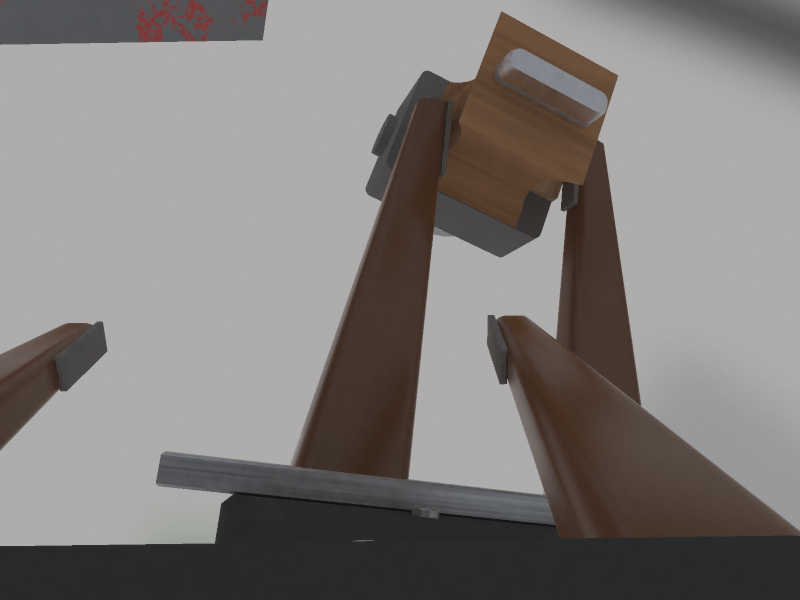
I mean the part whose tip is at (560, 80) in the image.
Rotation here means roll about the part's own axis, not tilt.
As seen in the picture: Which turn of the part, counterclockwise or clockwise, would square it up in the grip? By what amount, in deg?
counterclockwise, 14°
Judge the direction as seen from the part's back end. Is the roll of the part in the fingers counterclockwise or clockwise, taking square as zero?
counterclockwise
